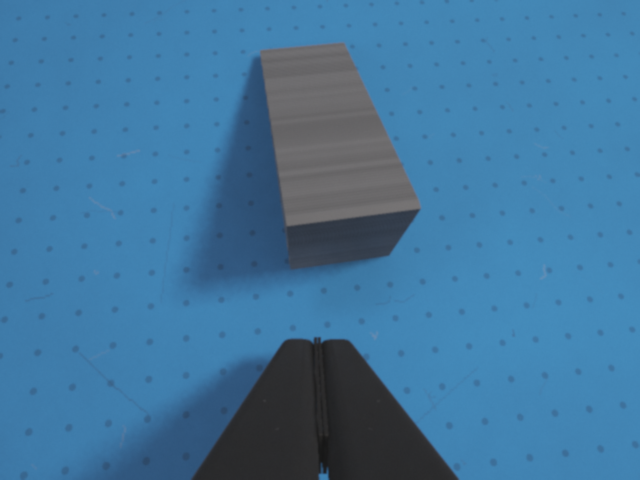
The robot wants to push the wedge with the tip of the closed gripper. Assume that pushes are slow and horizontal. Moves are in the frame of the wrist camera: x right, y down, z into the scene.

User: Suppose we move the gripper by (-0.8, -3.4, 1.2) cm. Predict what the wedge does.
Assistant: It slides, and turns clockwise by about 10° (seen from above).
